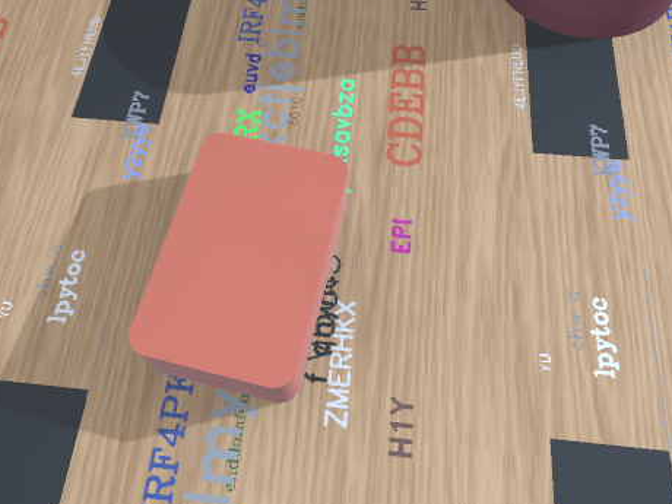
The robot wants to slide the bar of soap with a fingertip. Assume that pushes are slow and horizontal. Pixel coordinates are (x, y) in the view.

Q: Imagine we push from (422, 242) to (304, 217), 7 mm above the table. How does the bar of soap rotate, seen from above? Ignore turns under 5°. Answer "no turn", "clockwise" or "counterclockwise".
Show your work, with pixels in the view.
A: In the view, it goes mostly left.
The center of mass is at (249, 261). Projected to the push's height, it's at (250, 266).
The push's line passes above the center of mass.
Pushing left, above the center of mass, turns it counterclockwise.
Answer: counterclockwise
